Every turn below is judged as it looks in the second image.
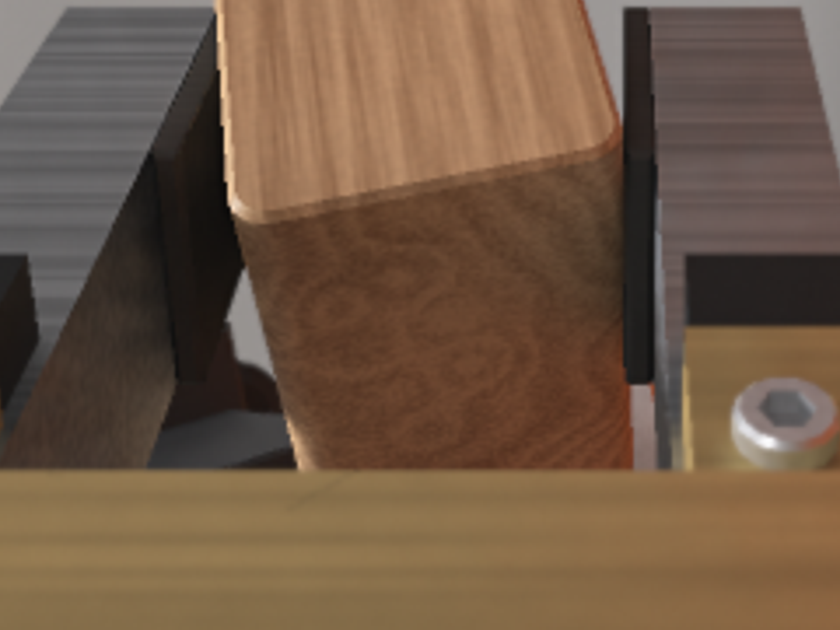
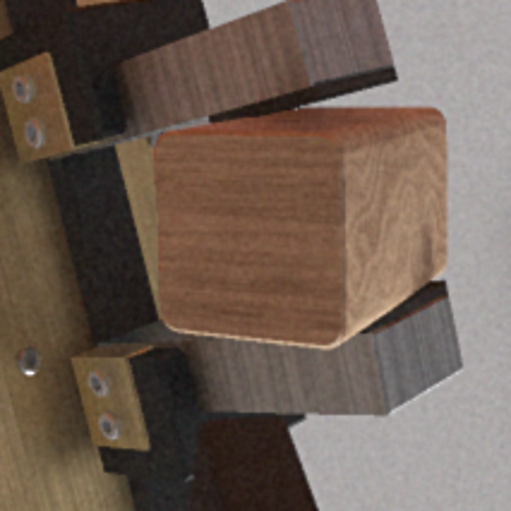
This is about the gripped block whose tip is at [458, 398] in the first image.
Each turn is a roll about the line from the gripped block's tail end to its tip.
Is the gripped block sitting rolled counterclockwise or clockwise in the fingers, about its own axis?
clockwise
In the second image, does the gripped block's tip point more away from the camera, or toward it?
toward
